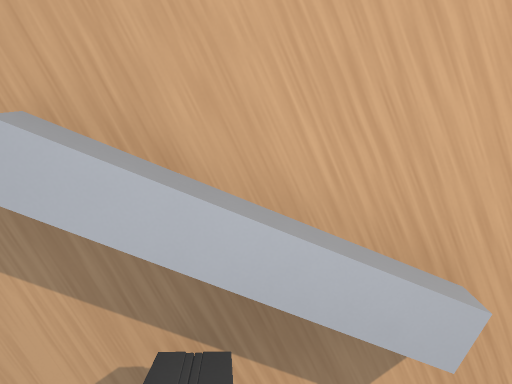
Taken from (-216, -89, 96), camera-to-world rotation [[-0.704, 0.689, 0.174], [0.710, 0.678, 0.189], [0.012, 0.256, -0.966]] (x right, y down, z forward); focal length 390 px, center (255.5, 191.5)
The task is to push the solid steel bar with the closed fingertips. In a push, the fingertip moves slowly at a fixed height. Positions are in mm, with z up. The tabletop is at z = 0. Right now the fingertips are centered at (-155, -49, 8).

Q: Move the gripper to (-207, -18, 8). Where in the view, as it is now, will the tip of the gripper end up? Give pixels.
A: (422, 316)

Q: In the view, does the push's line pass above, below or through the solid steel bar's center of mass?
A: Below it

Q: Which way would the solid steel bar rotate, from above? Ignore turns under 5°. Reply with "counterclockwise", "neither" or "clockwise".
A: counterclockwise
